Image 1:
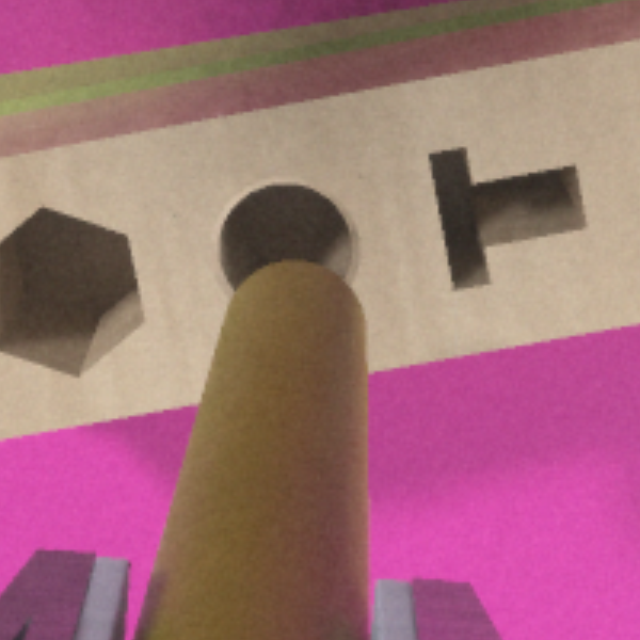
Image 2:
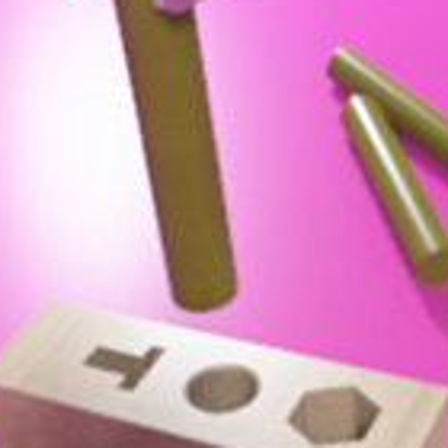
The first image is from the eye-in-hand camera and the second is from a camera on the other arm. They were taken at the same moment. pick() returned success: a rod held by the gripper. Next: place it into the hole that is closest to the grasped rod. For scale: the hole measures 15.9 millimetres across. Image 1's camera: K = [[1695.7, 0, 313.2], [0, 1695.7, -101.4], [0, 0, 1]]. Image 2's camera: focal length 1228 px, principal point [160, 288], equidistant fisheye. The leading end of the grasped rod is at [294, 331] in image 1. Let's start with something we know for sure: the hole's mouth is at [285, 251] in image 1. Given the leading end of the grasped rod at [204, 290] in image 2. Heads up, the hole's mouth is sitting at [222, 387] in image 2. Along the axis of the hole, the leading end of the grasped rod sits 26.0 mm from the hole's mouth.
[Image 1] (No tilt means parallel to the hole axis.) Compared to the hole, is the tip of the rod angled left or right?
Right.

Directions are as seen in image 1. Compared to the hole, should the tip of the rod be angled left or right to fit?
Left.

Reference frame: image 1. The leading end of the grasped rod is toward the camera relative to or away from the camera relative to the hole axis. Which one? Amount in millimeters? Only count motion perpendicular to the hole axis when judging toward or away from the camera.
Away, 0.3 mm

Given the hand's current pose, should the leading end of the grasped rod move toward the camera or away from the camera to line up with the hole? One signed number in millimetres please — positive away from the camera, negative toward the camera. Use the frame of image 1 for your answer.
-0.3

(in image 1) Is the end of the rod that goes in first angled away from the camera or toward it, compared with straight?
away

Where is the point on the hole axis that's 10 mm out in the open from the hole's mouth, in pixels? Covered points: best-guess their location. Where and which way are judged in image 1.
[283, 278]

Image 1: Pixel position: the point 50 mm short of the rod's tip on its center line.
[268, 529]

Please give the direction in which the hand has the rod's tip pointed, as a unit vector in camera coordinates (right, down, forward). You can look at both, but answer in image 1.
[0.03, -0.04, 1.00]

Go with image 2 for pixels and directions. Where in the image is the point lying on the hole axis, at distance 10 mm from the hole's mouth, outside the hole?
[217, 353]

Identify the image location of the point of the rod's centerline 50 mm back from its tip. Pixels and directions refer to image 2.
[168, 86]

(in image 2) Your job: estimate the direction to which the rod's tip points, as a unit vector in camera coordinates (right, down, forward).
[0.16, 0.77, 0.62]

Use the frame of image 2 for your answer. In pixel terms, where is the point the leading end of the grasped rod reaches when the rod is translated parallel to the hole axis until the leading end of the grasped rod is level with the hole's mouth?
[217, 384]

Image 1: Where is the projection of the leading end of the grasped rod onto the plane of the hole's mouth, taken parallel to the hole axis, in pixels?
[298, 254]

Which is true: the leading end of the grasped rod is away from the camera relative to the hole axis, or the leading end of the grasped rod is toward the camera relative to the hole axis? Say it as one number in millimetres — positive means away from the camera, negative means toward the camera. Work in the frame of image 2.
1.3

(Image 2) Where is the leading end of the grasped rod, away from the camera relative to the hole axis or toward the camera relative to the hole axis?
Away
